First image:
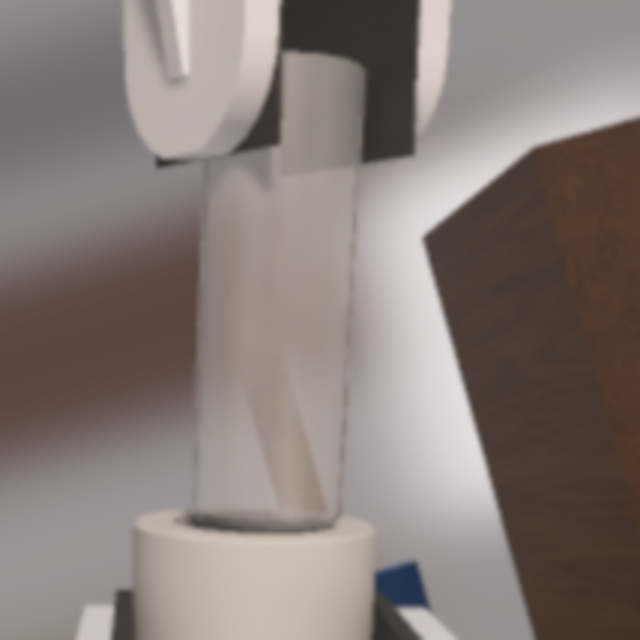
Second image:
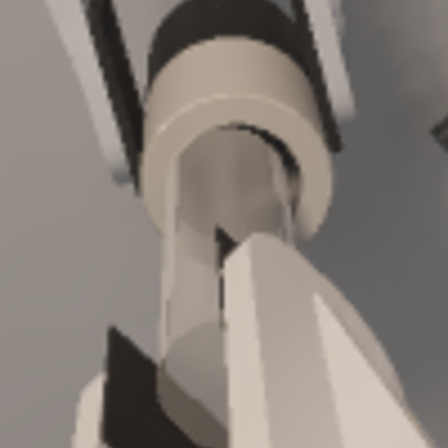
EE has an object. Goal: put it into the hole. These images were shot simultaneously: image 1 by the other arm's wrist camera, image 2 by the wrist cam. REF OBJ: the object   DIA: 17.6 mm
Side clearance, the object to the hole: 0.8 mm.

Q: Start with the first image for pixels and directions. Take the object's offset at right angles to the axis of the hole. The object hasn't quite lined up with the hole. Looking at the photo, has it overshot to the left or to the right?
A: It has overshot to the right.

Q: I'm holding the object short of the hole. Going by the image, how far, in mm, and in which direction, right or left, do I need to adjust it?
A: 1.4 mm, left

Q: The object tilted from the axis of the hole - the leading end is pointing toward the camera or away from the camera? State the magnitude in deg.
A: toward, 1.4 degrees
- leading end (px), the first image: (265, 520)
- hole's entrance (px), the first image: (253, 522)
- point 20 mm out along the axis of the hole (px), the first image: (258, 351)
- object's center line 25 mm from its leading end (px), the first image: (275, 304)
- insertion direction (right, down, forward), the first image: [-0.02, 0.99, 0.15]
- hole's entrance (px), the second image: (236, 184)
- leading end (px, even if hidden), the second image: (226, 179)
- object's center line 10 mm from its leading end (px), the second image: (227, 212)
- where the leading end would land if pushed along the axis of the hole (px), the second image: (226, 177)
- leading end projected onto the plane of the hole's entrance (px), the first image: (265, 524)
